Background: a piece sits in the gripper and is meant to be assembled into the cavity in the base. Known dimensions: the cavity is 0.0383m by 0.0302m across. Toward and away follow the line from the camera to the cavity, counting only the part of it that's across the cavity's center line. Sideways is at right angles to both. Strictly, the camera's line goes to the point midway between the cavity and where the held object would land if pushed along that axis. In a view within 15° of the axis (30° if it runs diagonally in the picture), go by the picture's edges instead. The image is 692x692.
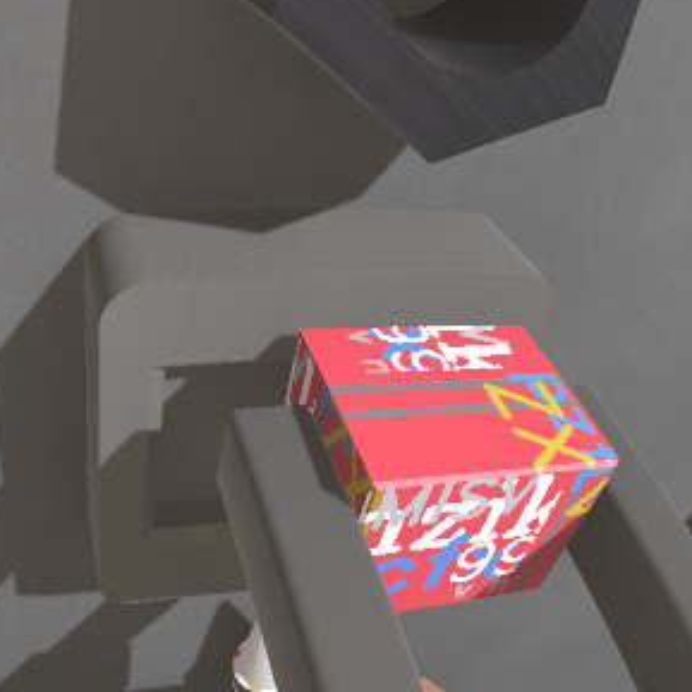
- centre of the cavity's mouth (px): (299, 455)
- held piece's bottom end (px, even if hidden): (395, 397)
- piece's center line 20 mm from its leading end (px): (457, 516)
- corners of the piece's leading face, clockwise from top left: (301, 330), (515, 326), (465, 450), (273, 465)
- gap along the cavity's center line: 2 mm
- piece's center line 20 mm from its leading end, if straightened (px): (459, 518)
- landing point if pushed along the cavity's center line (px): (389, 386)
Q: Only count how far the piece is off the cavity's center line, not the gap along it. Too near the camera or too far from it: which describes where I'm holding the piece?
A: Too near the camera.
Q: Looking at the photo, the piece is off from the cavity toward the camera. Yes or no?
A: Yes
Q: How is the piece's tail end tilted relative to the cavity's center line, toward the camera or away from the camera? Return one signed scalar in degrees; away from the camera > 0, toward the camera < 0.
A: -1
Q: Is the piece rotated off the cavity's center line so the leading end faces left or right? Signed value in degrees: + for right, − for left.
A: +1
